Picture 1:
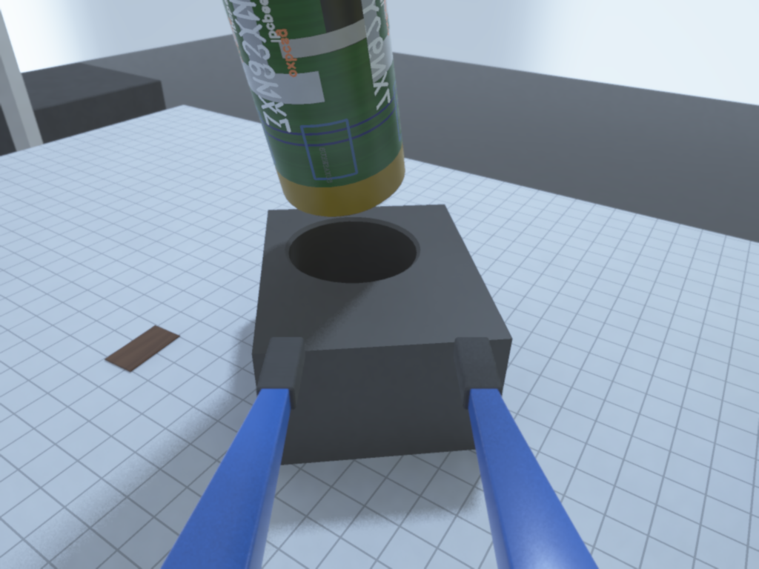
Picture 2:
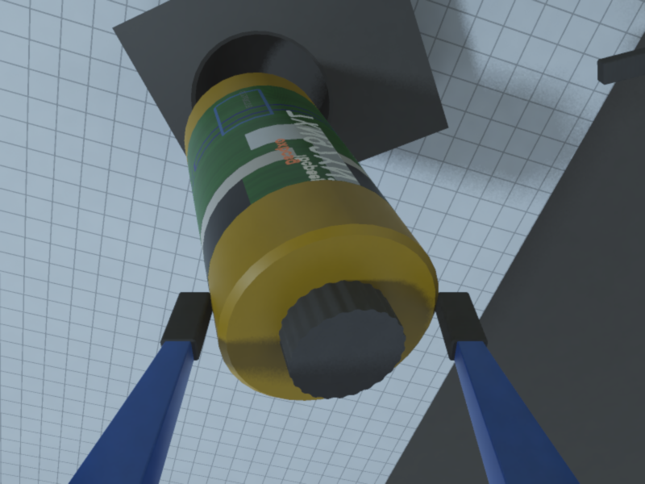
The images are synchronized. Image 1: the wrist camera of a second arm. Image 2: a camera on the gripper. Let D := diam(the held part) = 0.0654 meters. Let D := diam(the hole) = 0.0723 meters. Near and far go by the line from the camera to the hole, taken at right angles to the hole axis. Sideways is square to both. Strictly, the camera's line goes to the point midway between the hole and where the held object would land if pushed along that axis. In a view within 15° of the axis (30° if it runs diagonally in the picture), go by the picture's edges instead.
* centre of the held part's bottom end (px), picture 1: [344, 178]
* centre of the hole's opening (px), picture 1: [353, 246]
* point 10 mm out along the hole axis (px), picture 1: [352, 231]
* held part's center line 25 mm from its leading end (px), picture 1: [335, 137]
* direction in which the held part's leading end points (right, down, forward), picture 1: [0.13, 0.67, 0.73]
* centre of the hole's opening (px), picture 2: [262, 106]
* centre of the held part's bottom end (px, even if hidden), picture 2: [254, 140]
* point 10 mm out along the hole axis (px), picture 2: [260, 111]
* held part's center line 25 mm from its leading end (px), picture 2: [264, 162]
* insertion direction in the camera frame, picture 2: [0.00, -0.51, 0.86]
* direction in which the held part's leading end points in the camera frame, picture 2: [-0.28, -0.55, 0.79]
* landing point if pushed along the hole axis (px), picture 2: [263, 114]
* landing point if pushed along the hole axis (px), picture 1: [345, 245]
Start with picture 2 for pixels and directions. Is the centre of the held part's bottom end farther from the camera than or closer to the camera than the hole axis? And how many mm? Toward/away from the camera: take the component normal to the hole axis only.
4 mm farther
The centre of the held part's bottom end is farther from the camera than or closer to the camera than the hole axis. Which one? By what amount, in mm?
4 mm farther
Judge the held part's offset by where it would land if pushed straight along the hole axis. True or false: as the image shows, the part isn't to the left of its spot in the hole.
True
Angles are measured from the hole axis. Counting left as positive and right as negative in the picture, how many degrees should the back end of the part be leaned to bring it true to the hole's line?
16°
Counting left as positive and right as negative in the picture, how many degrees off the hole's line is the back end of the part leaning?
-16°
